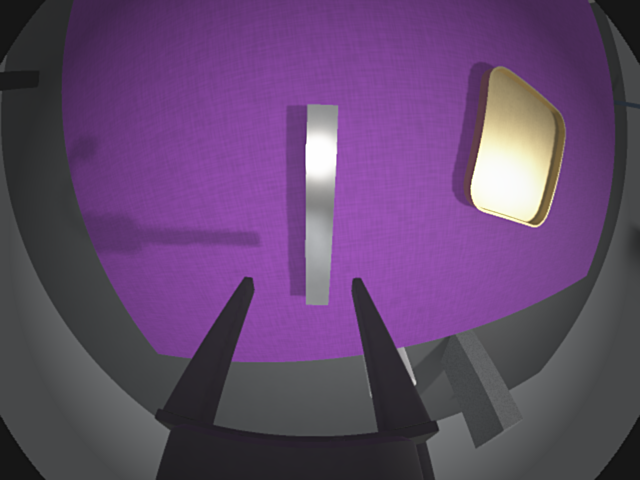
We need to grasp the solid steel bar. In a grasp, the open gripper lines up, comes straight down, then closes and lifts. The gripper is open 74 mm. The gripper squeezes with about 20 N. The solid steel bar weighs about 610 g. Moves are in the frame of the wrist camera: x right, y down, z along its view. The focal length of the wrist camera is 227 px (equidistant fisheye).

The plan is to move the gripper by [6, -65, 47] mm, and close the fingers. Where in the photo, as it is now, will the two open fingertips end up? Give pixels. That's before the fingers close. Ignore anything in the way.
[273, 207] and [351, 207]

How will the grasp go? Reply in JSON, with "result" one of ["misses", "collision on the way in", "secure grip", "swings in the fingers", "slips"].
{"result": "secure grip"}

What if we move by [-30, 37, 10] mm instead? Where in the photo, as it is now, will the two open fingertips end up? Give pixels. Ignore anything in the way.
[226, 322] and [312, 326]

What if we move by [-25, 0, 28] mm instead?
[236, 277] and [318, 278]
